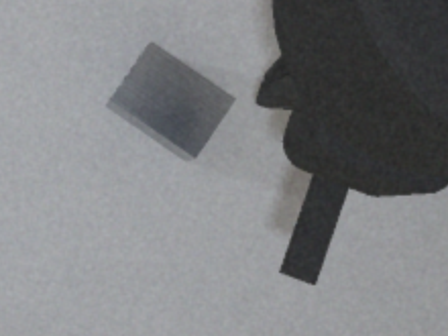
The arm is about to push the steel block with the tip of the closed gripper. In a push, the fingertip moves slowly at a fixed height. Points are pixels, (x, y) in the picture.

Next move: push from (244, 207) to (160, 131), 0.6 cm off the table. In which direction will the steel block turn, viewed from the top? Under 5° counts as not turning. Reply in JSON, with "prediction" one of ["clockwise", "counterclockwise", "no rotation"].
{"prediction": "clockwise"}
